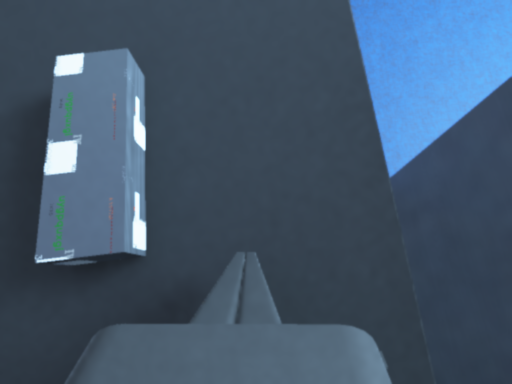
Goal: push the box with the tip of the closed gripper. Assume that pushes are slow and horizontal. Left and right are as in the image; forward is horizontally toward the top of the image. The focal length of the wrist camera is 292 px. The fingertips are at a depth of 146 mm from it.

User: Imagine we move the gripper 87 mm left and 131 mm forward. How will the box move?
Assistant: It slides, and turns counterclockwise by about 15° (seen from above).

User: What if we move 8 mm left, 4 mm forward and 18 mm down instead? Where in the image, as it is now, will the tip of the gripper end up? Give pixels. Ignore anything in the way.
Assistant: (234, 256)
